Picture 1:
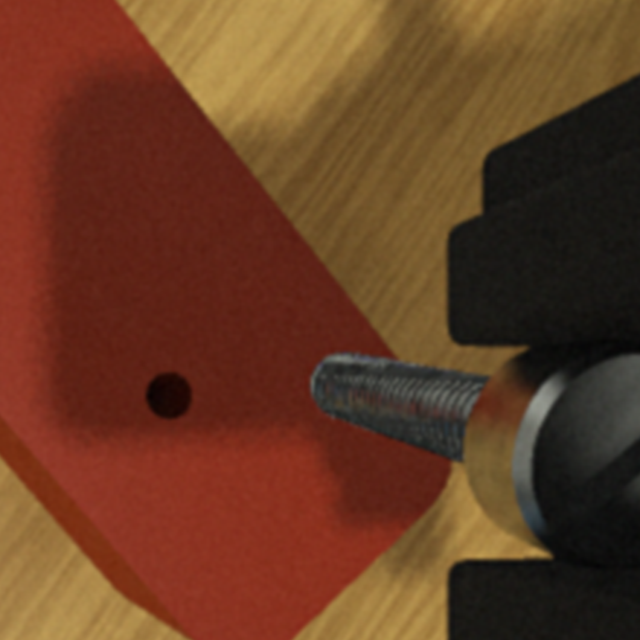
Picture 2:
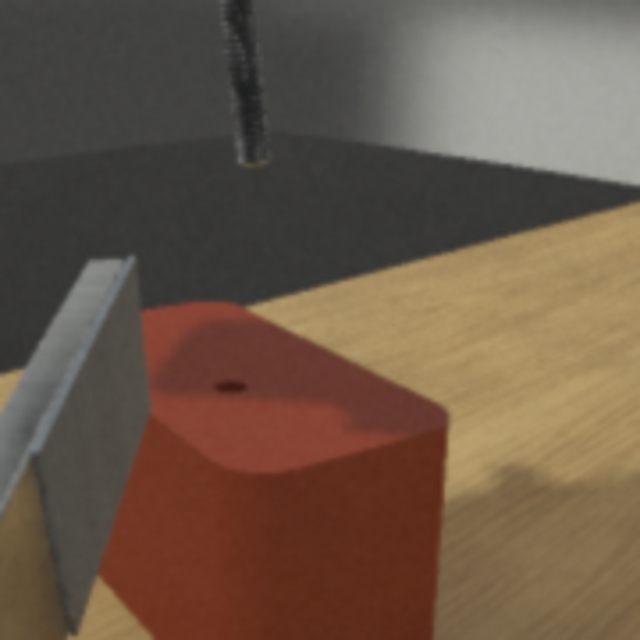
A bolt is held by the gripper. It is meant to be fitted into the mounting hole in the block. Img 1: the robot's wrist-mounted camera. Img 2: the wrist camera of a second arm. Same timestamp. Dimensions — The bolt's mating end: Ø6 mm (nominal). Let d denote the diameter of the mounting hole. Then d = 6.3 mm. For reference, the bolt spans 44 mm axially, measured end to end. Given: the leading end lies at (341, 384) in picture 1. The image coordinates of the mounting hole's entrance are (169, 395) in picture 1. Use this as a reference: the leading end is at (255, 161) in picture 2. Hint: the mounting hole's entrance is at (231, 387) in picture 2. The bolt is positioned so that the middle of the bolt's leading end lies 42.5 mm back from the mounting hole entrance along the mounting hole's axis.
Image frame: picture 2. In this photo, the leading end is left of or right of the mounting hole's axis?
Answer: right

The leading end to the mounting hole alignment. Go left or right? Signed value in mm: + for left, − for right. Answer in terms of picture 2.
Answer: 4.4

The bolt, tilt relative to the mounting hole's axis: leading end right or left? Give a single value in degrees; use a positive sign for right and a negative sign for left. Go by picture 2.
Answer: 7

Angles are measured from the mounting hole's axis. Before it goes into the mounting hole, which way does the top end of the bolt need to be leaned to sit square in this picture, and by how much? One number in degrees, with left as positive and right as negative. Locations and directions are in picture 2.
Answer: -7°

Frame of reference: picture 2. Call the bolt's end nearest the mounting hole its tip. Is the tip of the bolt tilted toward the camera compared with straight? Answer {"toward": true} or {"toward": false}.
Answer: {"toward": false}

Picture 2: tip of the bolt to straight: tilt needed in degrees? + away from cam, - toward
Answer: -7°

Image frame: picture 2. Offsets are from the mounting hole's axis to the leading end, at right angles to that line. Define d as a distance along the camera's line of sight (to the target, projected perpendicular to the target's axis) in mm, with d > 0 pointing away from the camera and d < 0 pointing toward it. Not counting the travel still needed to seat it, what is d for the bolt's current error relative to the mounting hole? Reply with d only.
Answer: -2.2

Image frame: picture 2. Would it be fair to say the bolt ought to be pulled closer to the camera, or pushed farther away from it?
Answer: pushed

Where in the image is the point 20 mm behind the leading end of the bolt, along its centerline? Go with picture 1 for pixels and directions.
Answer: (431, 408)

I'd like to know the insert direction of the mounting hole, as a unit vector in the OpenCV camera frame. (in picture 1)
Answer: [-0.20, 0.00, 0.98]

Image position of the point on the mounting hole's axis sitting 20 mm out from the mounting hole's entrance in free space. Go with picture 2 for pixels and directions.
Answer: (230, 283)

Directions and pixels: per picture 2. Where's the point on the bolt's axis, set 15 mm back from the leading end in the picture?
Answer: (245, 77)

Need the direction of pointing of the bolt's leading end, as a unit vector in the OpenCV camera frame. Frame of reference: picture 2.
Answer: [0.09, 0.90, 0.43]

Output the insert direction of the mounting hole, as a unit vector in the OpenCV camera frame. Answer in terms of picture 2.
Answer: [-0.03, 0.95, 0.30]

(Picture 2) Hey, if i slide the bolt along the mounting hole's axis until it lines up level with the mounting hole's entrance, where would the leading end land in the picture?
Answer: (254, 391)

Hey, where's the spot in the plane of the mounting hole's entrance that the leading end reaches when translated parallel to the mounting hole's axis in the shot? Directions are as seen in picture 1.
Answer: (204, 406)

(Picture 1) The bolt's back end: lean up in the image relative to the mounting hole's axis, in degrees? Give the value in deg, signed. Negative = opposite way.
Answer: -7
